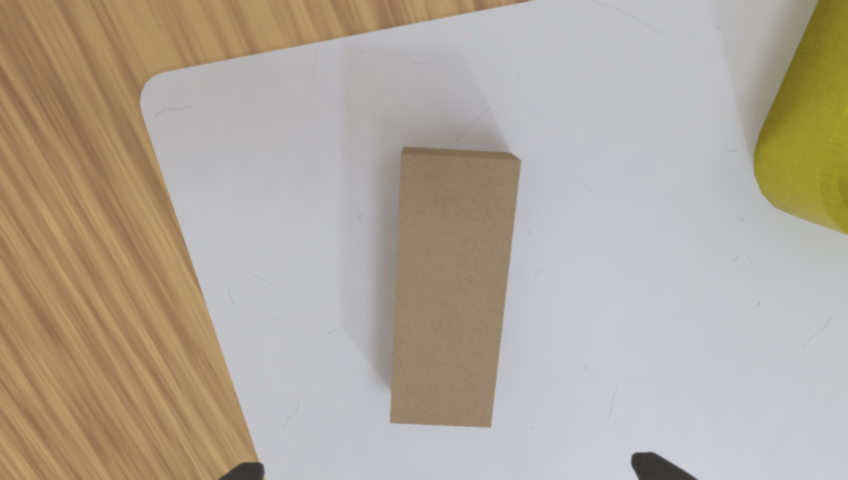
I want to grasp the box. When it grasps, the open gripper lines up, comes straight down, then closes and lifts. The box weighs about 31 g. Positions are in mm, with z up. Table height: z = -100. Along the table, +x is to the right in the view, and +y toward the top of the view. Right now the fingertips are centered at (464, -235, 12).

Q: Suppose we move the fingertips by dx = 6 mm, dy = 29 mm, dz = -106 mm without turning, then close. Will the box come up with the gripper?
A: Yes.

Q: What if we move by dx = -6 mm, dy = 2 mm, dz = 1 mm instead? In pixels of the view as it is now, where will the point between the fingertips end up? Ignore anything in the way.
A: (421, 460)

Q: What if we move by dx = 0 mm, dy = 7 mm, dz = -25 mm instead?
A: (443, 381)

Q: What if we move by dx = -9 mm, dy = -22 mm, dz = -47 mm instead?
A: (413, 416)

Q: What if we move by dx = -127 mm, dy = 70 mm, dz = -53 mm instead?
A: (20, 146)
